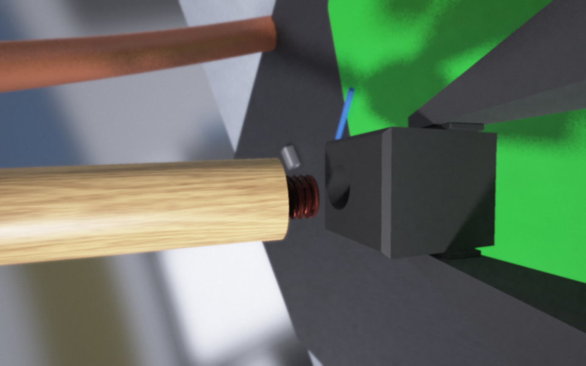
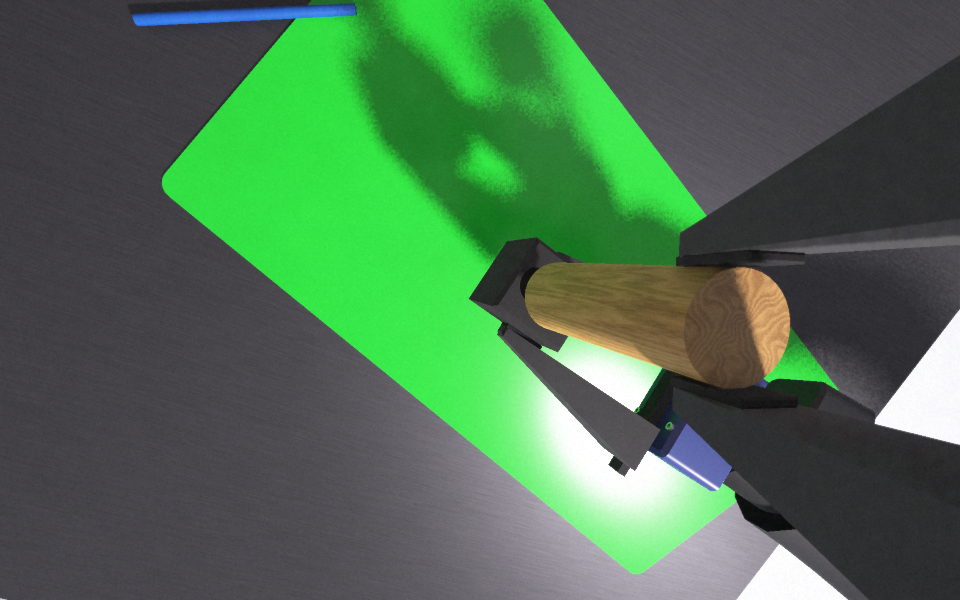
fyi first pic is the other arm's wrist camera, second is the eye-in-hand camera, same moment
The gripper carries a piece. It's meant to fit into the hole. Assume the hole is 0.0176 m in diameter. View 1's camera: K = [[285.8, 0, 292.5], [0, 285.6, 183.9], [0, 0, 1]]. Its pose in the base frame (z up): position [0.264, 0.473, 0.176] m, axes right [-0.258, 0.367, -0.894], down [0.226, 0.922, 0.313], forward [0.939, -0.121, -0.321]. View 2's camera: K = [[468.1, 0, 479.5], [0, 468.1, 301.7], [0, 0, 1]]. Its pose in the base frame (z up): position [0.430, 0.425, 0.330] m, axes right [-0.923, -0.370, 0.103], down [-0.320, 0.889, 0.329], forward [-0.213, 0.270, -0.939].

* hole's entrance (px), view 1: (337, 186)
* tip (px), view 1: (311, 196)
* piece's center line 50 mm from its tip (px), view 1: (160, 206)
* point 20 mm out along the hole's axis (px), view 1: (287, 188)
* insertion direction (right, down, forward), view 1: [0.94, -0.02, 0.34]
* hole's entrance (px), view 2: (537, 285)
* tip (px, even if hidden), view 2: (546, 294)
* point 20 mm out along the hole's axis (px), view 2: (556, 287)
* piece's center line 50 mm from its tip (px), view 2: (598, 303)
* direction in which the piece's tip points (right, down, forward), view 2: [-0.21, -0.08, 0.98]
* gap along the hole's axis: 11.4 mm
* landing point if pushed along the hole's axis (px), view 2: (536, 293)
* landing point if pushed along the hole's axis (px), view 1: (339, 195)
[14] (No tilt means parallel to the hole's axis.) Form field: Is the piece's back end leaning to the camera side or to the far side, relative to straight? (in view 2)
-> The back end leans 4° to the camera side.
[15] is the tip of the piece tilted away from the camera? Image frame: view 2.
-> yes
